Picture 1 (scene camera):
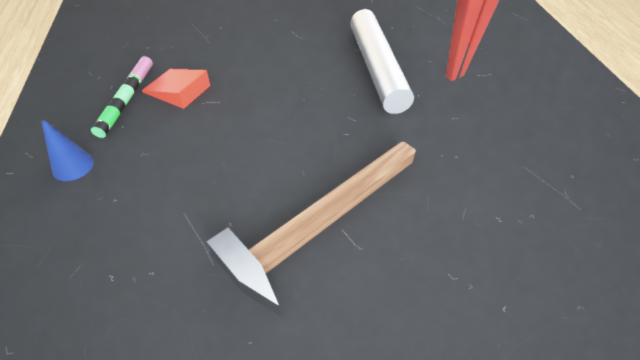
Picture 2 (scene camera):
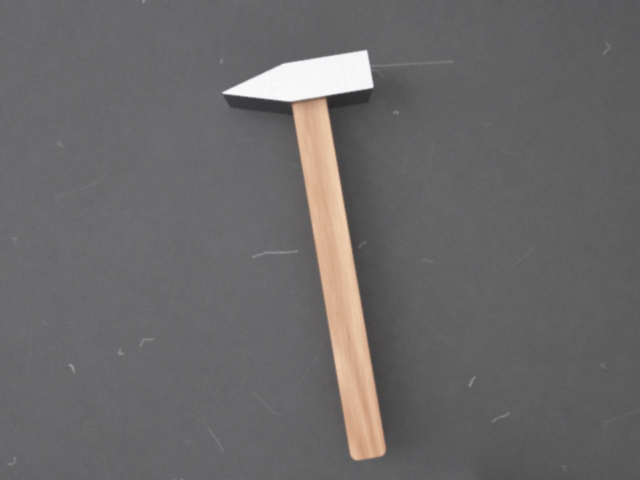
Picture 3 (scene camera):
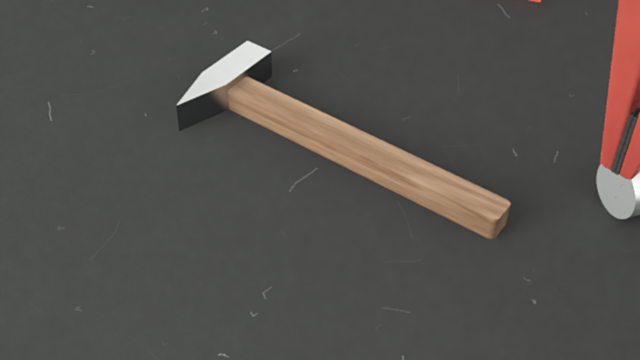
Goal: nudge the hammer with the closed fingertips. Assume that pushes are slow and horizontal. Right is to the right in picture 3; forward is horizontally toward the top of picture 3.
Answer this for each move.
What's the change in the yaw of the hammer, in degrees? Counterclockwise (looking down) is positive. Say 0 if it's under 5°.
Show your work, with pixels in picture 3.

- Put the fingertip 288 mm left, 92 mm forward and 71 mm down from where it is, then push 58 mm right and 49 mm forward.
Center of mass: (245, 90)
Path: (114, 150) to (211, 104)
Looking along the push, its line passes 4 mm left of the center of mass.
That leaves almost no lever to turn it.
Answer: 0
